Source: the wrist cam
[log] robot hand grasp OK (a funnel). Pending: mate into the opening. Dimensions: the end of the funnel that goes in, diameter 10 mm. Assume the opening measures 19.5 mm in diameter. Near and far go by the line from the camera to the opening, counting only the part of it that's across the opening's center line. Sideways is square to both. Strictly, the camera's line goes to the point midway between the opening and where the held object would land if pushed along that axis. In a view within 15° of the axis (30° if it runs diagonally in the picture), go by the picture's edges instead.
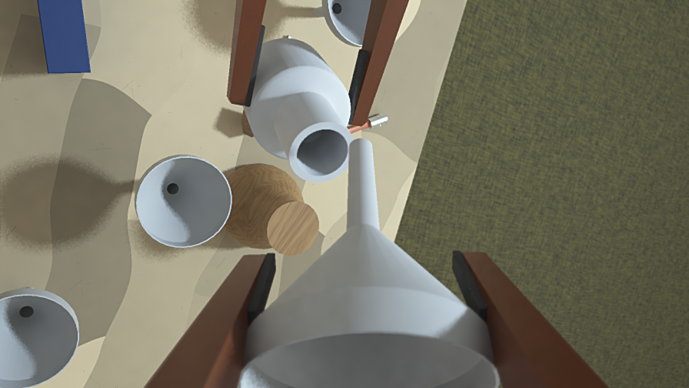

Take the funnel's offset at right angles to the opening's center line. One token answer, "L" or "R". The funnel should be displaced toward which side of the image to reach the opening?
L

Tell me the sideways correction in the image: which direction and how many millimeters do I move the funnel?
Left, 12.6 mm

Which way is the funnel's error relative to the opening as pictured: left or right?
Right

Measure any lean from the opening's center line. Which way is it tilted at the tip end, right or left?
right

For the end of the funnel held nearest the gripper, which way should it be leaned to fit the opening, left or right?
right

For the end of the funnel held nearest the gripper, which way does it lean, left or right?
left

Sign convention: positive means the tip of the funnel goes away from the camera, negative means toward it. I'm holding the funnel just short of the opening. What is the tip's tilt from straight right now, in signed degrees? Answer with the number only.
-5

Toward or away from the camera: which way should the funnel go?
Away from the camera

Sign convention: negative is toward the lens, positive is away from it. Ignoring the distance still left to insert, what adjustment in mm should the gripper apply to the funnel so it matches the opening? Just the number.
2.4

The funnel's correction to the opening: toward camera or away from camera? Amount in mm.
Away from camera, 2.4 mm.
